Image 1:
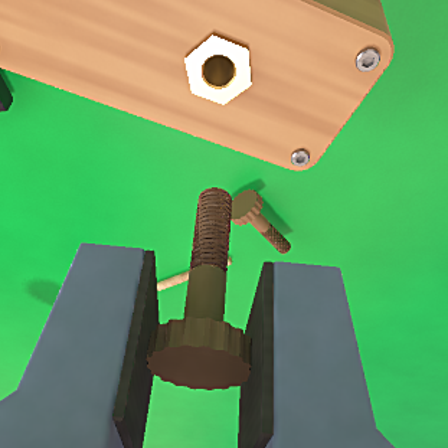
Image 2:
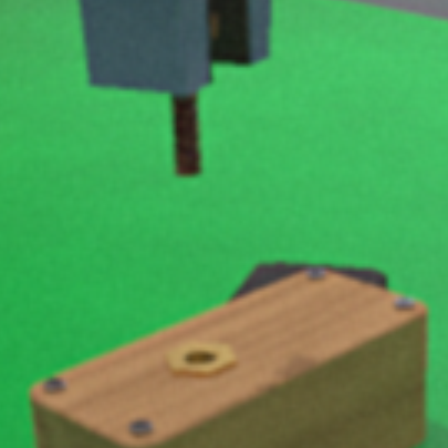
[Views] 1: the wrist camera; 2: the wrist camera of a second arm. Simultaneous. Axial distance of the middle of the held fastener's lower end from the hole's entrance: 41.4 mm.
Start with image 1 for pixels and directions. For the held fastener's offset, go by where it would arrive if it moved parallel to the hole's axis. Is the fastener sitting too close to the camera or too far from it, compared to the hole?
Too close

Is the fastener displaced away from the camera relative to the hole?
No

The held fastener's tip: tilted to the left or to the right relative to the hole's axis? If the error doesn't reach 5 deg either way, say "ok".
ok

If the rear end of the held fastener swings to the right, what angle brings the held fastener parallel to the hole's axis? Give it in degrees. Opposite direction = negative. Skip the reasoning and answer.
0

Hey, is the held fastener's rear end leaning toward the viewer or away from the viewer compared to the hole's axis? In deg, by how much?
1 deg away

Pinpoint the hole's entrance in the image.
(218, 72)

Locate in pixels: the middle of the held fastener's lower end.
(215, 199)

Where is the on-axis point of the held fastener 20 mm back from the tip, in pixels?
(205, 295)

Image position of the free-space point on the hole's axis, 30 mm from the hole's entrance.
(208, 158)

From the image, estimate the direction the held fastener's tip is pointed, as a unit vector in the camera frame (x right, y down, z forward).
[0.10, -0.83, 0.55]

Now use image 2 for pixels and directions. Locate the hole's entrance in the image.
(200, 356)

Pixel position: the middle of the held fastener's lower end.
(188, 173)

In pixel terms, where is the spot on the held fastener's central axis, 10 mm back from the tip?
(185, 125)

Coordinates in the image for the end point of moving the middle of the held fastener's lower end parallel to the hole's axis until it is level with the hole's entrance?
(198, 360)

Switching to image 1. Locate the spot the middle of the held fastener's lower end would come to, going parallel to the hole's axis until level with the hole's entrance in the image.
(228, 69)
